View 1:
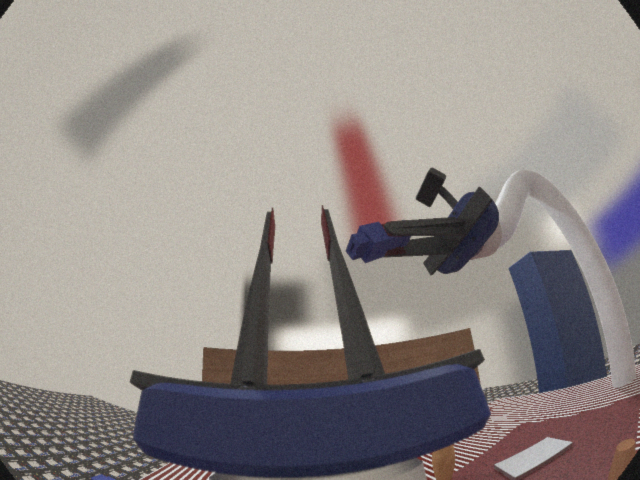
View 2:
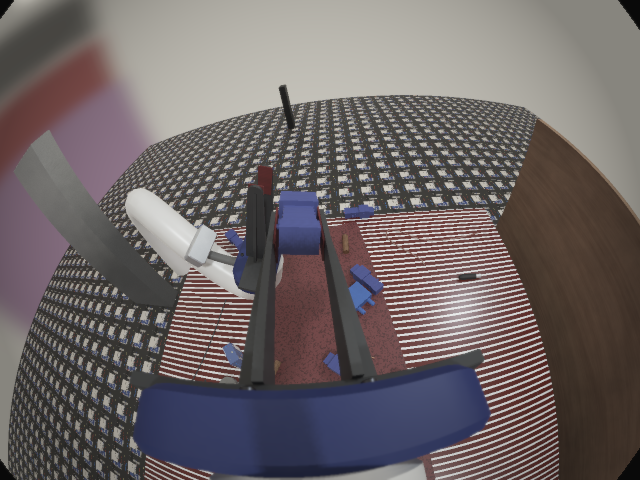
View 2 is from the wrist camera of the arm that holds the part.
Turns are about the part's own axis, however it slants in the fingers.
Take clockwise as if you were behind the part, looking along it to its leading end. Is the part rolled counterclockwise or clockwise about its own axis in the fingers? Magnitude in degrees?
5° clockwise
